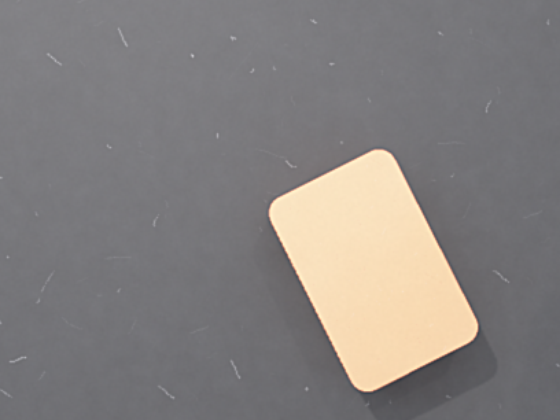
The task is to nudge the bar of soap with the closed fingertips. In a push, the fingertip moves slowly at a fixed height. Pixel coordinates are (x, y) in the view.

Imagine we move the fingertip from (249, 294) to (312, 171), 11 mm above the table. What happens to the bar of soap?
It slides, and turns clockwise by about 30° (seen from above).
